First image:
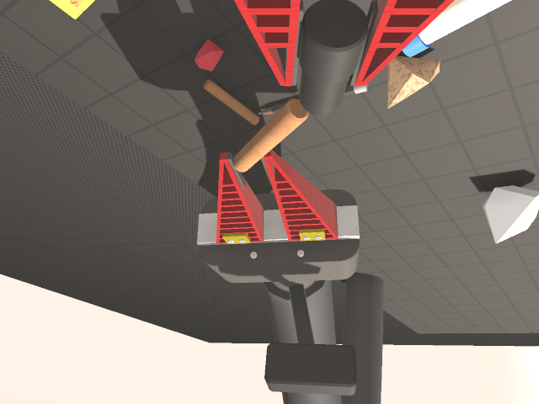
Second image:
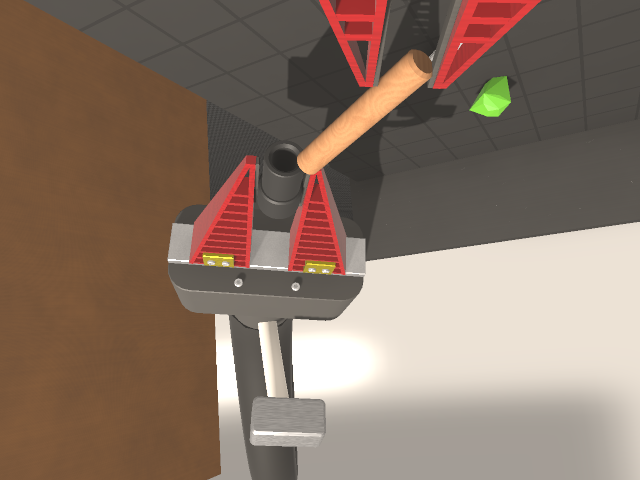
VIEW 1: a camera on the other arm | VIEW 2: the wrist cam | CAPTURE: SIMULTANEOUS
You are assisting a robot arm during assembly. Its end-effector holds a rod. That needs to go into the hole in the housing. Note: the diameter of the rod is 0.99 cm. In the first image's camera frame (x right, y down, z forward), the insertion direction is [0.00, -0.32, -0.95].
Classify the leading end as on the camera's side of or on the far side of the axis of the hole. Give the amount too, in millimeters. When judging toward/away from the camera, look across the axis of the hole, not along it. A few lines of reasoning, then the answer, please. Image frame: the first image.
The first image: leading end at [298, 109], hole at [320, 96]
The second image: leading end at [306, 164], hole at [285, 158]
Let g be the gap along the axis, d the offset away from the first image's camera, and s the offset to the right in the first image
s ≈ -7.5 mm
In the first image it looks 6.0 mm out along the axis: 0.54 g - 0.84 d - 0.03 s = 6.0
In the second image it looks -0.8 mm out along the axis: 0.49 g + 0.84 d - 0.22 s = -0.8
Solving: g = 3.2 mm, d = -4.8 mm
So: 4.8 mm to the camera's side

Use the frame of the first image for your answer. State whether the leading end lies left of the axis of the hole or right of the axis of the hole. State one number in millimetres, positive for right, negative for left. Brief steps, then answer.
Leading end at [298, 109], hole at [320, 96]
Gap along the axis ≈ 3.2 mm
Pushed straight in, it lands at [299, 104]
Its miss has a component of 19.8 px left
Scale that way ≈ 2.64 px/mm
Offset = 19.8 / 2.64 = 7.5 mm
So: -7.5

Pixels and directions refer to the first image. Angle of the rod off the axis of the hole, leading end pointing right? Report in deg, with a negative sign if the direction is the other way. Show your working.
Leading end at [298, 109]
50 mm back along its center line: [251, 153]
If it were straight, that would be at [292, 161]
The difference has a component of 40.7 px left
At about 2.03 px/mm, that's 40.7 / 2.03 = 20.0 mm
Its back end leans asin(20.0 / 50) = 24° that way, so its leading end points right
So: 24
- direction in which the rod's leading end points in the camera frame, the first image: [0.40, -0.24, -0.89]
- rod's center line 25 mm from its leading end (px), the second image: [342, 132]
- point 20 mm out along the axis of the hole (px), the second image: [289, 130]
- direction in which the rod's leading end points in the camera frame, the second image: [-0.53, 0.33, 0.78]
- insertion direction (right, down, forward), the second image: [-0.14, 0.34, 0.93]
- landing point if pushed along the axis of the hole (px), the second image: [305, 168]

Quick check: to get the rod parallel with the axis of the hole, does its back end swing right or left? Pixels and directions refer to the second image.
left

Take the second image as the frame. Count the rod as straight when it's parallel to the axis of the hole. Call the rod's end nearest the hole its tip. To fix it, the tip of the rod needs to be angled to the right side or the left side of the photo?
It needs to be angled to the right side.

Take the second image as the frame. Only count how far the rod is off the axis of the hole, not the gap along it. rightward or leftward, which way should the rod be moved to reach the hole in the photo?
leftward

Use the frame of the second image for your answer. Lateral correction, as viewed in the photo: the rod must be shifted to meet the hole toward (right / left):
Left
